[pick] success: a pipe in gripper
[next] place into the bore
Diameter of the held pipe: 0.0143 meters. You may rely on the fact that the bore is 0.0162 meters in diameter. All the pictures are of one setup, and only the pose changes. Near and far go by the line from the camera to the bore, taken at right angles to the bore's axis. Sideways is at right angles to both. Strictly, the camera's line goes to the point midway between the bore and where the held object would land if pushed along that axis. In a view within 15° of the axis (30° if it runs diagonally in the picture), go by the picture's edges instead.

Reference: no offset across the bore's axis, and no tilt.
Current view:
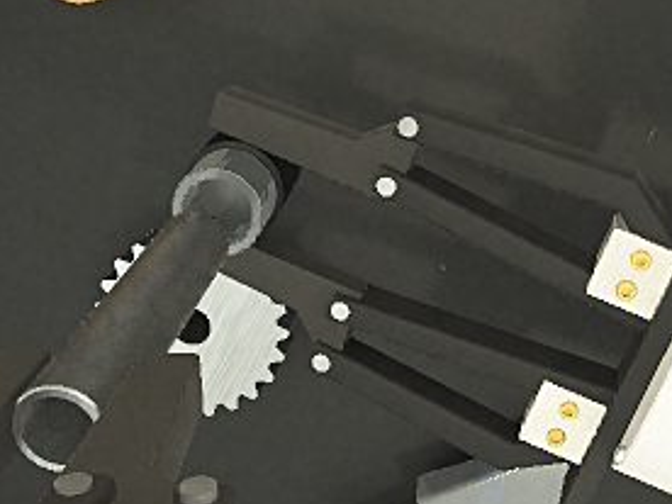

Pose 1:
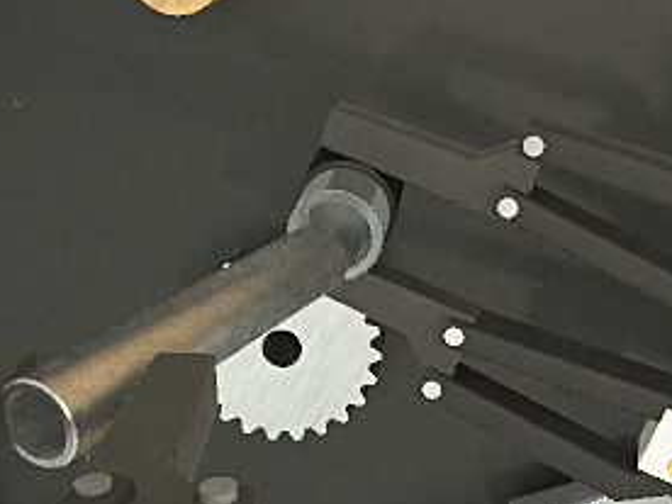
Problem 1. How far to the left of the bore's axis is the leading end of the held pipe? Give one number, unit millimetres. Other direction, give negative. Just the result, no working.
+1.8
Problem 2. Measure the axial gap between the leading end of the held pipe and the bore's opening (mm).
13.9 mm

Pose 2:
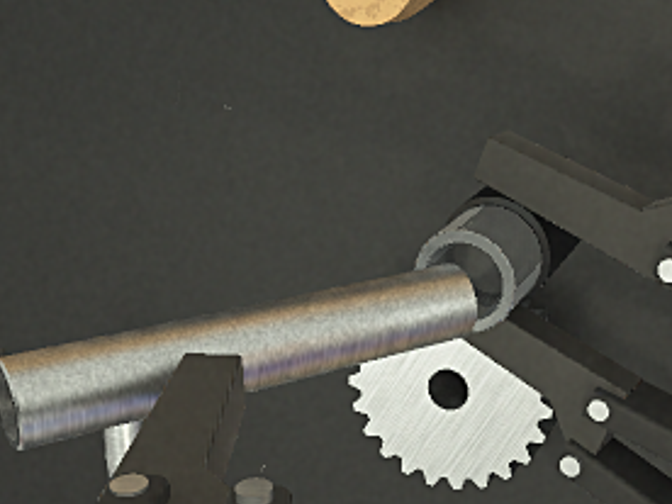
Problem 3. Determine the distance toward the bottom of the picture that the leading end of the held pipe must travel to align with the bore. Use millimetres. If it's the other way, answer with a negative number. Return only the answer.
-1.9
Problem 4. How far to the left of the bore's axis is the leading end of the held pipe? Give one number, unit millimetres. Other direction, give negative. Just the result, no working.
0.0
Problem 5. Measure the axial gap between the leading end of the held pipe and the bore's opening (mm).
5.0 mm

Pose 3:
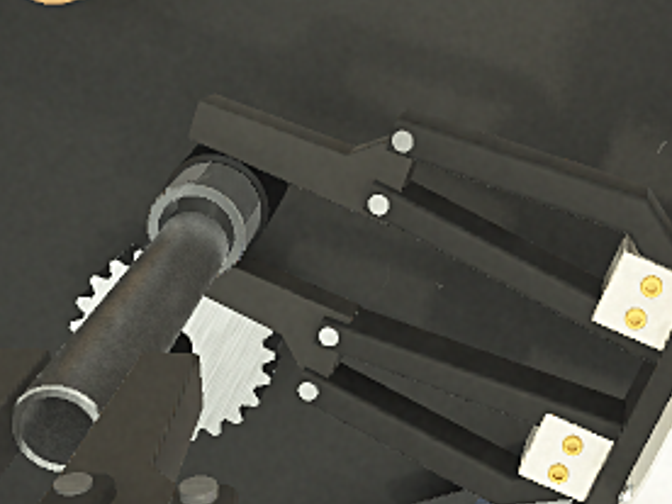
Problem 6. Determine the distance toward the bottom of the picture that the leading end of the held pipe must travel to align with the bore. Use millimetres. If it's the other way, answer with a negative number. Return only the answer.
-1.9
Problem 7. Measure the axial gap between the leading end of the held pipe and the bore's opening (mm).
2.1 mm

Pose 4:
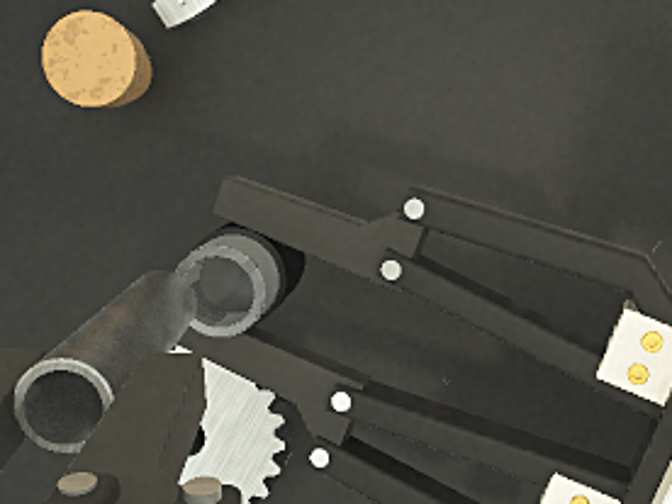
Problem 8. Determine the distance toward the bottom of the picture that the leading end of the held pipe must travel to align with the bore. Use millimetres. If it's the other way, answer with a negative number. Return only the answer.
-0.4
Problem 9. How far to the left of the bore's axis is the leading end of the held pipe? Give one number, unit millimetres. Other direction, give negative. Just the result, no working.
+9.3
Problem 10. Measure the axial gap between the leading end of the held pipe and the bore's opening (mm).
10.3 mm

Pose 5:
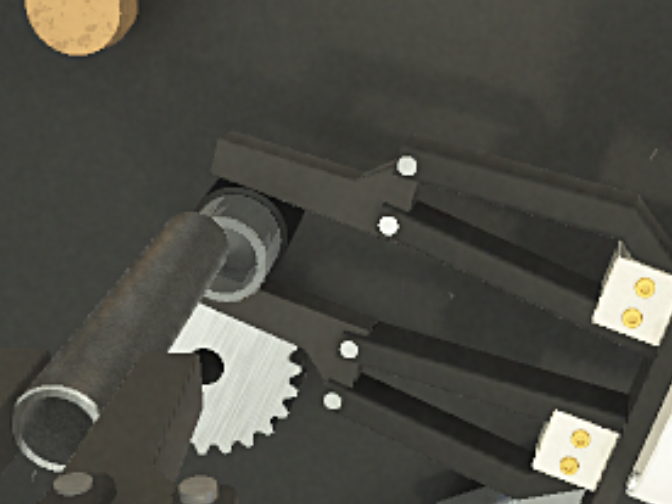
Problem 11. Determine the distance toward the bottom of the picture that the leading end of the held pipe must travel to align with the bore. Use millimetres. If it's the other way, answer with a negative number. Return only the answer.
+10.6
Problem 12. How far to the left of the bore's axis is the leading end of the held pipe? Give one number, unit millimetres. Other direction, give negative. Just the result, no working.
+0.7
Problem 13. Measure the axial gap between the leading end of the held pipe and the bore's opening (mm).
19.5 mm
